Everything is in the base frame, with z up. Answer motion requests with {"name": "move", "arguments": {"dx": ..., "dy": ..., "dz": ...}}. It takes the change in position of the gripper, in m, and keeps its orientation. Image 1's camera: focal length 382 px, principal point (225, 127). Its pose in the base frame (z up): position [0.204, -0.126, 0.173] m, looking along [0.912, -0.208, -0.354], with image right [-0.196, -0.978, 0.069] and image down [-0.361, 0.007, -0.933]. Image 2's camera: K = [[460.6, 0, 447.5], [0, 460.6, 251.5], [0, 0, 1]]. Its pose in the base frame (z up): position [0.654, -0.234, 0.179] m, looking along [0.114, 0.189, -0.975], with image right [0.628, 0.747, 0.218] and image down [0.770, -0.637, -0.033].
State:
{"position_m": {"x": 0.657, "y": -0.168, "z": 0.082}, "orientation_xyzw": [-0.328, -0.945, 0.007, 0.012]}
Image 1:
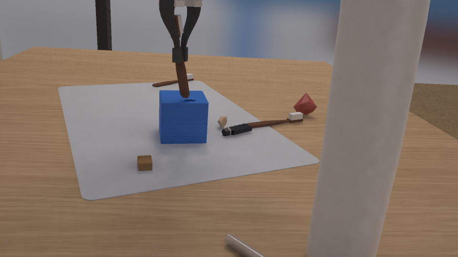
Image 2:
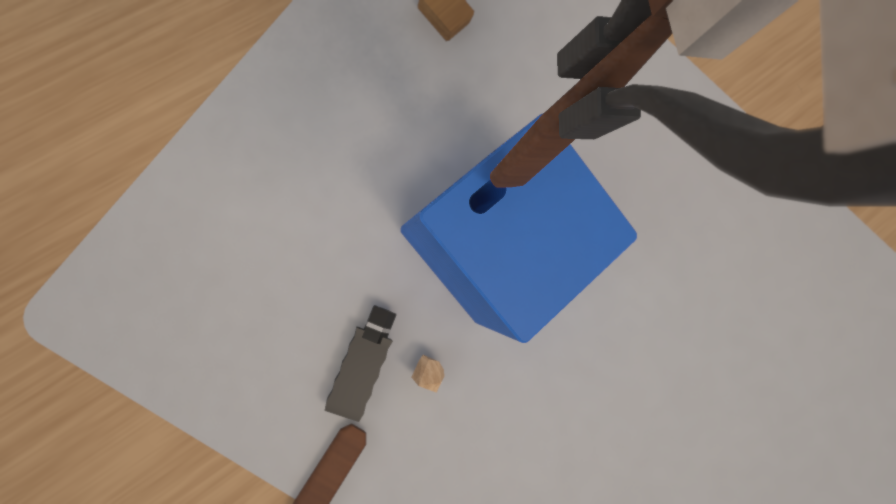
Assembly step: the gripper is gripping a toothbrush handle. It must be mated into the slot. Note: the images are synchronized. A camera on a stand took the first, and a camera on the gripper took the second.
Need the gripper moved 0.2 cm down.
{"name": "move", "arguments": {"dx": 0.000, "dy": 0.000, "dz": -0.002}}
